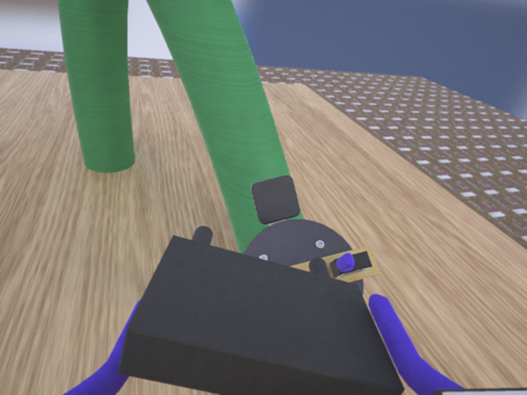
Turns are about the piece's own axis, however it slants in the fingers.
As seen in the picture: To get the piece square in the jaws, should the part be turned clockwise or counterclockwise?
counterclockwise
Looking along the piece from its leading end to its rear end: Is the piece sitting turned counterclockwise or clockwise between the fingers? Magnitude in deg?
counterclockwise, 18°
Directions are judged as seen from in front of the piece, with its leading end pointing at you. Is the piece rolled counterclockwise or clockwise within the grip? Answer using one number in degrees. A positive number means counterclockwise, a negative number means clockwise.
18
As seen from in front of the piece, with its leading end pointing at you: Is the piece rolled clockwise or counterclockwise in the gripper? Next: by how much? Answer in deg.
counterclockwise, 18°
